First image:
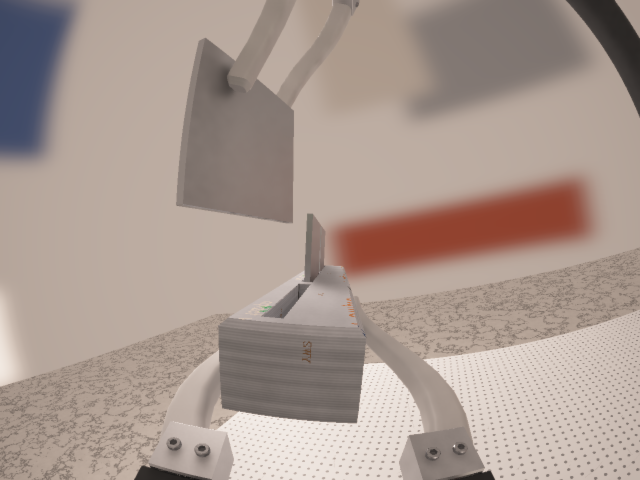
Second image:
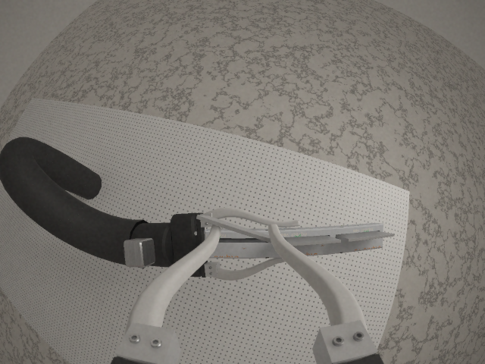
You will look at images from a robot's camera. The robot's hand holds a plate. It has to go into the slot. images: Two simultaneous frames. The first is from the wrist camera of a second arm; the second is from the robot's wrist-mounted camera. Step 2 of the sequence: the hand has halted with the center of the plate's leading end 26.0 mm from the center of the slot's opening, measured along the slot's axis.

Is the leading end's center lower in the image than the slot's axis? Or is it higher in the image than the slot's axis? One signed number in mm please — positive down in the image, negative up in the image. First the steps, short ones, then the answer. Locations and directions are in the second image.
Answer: Leading end at (238, 227), slot at (239, 240)
Gap along the axis ≈ 26.0 mm
Pushed straight in, it lands at (238, 225)
Its miss has a component of 15.5 px up in the image
Scale that way ≈ 0.9 px/mm
Offset = 15.5 / 0.9 = 17.2 mm
=> -17.2
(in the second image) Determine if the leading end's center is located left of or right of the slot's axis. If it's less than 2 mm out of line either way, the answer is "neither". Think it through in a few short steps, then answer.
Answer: Leading end at (238, 227), slot at (239, 240)
Gap along the axis ≈ 26.0 mm
Pushed straight in, it lands at (238, 225)
Its miss has a component of 0.2 px left
Scale that way ≈ 0.92 px/mm
Offset = 0.2 / 0.92 = 0.2 mm
=> neither
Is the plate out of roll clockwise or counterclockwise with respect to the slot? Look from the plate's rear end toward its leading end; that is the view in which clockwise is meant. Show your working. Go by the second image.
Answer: Across its leading end, its midline runs from (208, 217) to (269, 236)
Matched to the slot, that would run from (206, 226) to (270, 226)
So it's rolled about 18° clockwise
=> Clockwise
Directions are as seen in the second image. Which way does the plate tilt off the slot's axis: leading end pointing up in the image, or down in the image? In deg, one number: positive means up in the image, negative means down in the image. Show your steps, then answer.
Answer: Leading end at (238, 227)
50 mm back along its center line: (237, 230)
If it were straight, that would be at (237, 233)
The difference has a component of 3.1 px up in the image
At about 1.33 px/mm, that's 3.1 / 1.33 = 2.3 mm
Its rear end leans asin(2.3 / 50) = 3° that way, so its leading end points down in the image
=> -3
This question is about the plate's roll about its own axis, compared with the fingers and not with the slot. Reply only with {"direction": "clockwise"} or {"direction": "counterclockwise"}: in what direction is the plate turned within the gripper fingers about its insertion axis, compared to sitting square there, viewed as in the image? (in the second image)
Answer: {"direction": "clockwise"}
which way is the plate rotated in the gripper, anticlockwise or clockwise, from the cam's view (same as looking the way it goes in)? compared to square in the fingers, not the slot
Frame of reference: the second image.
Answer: clockwise
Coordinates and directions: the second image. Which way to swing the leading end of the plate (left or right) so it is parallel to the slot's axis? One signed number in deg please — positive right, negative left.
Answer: 0
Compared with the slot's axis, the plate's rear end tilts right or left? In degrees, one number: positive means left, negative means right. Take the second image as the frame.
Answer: 0
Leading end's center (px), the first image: (248, 216)
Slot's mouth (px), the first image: (294, 295)
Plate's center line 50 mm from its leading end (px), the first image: (254, 89)
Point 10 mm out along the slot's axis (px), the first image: (295, 265)
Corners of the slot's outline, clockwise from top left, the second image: (209, 238), (268, 238), (268, 242), (209, 242)
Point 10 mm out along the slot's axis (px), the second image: (238, 242)
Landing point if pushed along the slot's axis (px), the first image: (245, 291)
